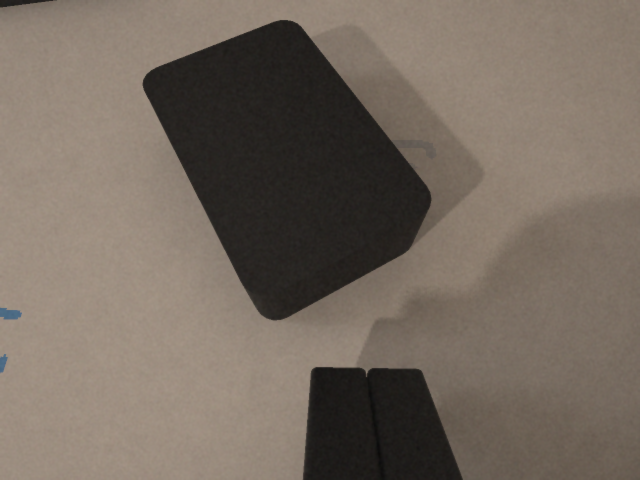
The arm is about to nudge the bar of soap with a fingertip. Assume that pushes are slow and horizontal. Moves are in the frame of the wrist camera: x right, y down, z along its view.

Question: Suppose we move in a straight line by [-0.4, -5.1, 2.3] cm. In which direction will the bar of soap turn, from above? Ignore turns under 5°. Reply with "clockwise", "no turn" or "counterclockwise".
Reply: counterclockwise
